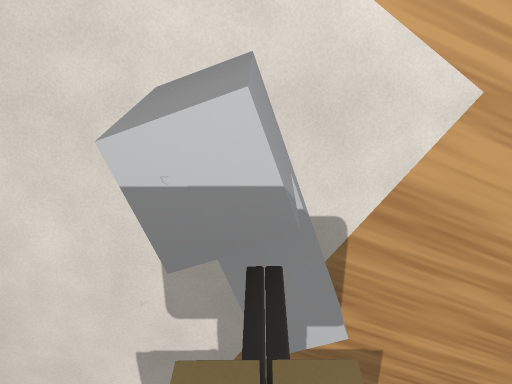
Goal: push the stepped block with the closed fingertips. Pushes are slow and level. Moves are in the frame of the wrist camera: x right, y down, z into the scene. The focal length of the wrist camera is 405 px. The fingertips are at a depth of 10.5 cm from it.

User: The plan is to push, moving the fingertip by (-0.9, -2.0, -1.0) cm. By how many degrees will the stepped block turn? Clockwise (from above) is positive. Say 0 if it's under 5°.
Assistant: 0

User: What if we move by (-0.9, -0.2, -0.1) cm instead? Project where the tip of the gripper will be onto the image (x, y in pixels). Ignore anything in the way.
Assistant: (228, 289)

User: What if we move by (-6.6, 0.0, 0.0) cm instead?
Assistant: (11, 297)
